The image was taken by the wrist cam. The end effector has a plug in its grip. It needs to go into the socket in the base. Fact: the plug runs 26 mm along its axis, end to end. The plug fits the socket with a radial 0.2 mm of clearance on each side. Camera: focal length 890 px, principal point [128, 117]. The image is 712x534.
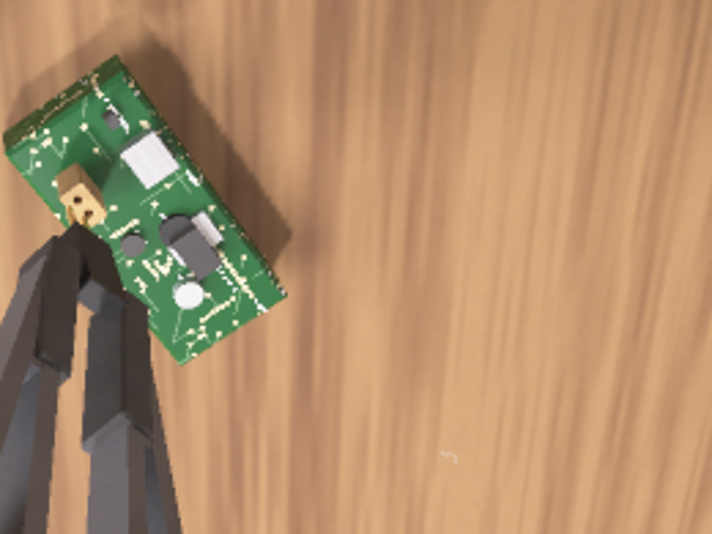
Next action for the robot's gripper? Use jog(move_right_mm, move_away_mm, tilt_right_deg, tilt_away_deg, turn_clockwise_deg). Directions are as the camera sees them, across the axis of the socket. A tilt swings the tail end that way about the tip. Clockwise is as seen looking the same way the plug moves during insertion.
jog(1.5, 2.9, -2, -4, 12)

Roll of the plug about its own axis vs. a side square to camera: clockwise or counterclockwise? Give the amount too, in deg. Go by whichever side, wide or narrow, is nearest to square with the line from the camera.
Hard to tell from this view: somewhere between 18° counterclockwise and 45° counterclockwise. A closer look or another angle would help.
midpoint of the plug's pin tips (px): [76, 214]
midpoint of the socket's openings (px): [83, 207]
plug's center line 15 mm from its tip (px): [89, 261]
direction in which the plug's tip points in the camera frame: [-0.19, -0.41, 0.89]
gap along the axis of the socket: 7.9 mm
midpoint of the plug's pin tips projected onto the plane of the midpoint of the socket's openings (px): [73, 195]
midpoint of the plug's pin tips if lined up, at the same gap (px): [87, 226]
